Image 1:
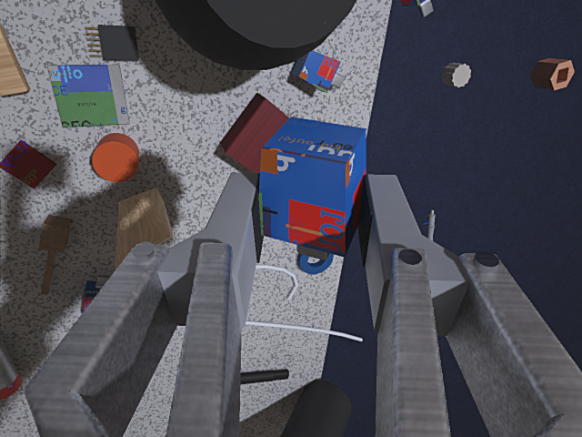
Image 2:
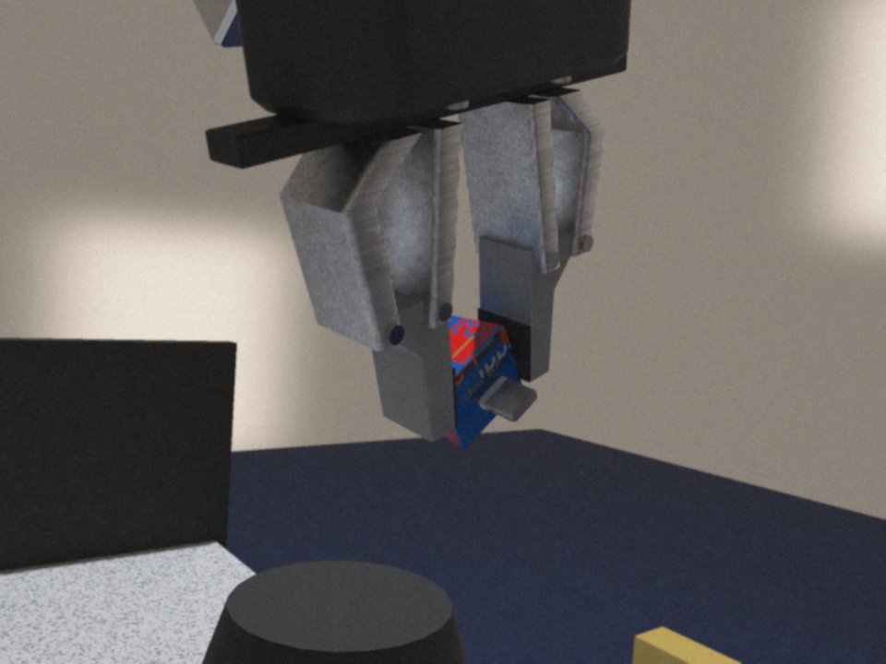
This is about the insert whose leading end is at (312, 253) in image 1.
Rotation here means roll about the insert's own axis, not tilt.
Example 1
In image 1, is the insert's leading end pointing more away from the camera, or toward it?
away
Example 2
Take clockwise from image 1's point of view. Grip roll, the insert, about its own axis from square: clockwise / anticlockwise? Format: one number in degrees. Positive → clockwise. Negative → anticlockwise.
18.9
